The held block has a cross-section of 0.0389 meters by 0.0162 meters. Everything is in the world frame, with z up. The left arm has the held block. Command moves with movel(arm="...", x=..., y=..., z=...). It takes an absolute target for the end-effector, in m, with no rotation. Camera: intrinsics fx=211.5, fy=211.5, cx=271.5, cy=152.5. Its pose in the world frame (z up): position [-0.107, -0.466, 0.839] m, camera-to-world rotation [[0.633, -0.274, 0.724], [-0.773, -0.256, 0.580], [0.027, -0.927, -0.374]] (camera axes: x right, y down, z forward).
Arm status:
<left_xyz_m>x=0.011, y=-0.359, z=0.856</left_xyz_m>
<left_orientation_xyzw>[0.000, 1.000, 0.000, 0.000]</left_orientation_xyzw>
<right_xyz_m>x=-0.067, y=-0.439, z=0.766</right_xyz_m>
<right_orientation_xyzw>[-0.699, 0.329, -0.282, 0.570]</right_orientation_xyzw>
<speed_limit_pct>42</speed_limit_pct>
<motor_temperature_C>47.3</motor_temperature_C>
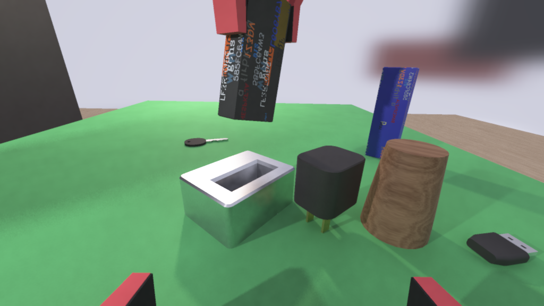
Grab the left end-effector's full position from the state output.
x=0.011, y=-0.359, z=0.856
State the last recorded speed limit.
42%
